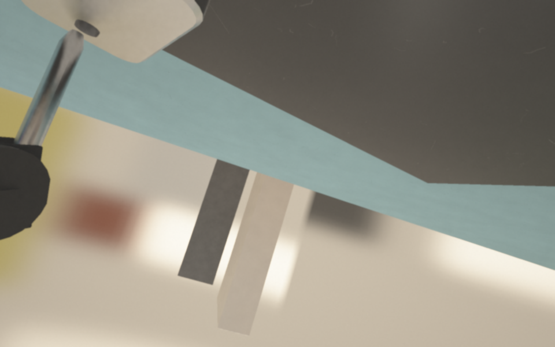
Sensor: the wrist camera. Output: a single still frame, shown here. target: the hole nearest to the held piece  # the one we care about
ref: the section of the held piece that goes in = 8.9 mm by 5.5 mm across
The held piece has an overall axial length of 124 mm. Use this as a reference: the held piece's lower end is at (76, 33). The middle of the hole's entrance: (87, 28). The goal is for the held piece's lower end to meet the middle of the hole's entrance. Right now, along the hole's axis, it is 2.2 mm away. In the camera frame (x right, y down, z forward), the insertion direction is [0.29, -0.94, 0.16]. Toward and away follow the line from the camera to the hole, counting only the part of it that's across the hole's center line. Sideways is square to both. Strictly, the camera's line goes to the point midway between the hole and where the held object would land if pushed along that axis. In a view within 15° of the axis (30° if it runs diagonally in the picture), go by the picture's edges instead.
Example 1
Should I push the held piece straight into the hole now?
No. Turn the held piece 12 deg anticlockwise, as seen from its tail end. Shift the held piece 1.9 mm to the right and 2.0 mm nearer to the camera. Then guide it straight in.
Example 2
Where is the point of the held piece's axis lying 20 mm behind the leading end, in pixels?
(49, 93)
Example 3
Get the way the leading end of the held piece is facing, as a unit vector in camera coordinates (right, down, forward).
[0.29, -0.94, 0.15]
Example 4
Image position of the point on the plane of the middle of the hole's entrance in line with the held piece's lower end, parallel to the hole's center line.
(79, 26)
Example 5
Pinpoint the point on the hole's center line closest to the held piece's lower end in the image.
(84, 35)
